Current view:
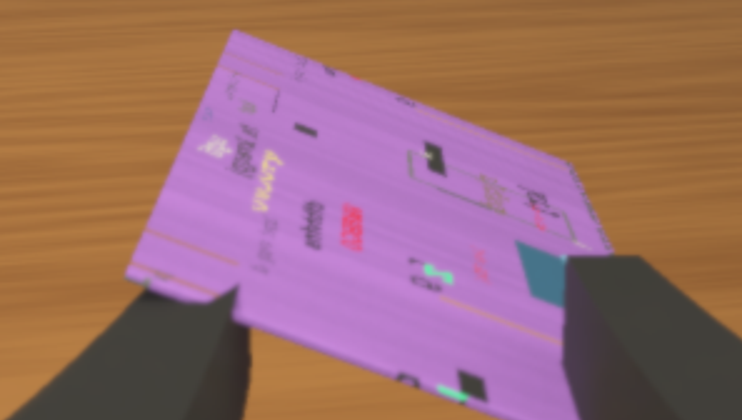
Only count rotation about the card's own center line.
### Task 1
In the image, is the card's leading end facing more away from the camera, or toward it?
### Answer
Away

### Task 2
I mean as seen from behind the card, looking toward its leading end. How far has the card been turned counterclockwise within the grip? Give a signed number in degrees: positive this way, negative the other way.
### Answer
-22

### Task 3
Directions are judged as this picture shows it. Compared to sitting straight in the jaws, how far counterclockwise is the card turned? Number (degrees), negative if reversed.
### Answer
-22

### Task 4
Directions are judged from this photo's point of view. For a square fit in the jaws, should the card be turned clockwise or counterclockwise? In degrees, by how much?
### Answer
22° counterclockwise
